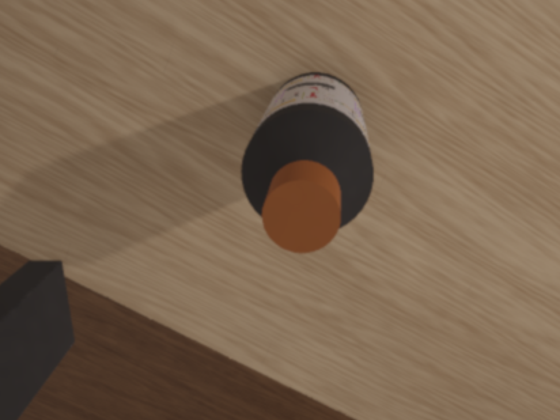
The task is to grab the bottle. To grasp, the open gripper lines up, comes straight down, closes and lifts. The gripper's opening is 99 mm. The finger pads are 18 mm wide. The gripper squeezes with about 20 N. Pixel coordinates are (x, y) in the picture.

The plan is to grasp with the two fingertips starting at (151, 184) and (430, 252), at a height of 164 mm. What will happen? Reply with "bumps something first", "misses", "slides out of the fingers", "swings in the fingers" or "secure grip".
misses
